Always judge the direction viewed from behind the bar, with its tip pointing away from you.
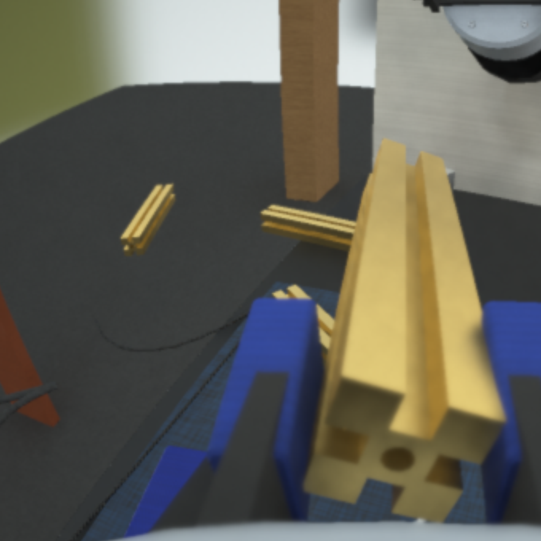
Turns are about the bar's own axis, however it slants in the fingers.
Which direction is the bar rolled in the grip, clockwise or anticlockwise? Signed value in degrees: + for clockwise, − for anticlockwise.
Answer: 18.9

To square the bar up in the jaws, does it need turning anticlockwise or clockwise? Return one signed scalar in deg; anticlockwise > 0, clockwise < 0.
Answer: 18.9
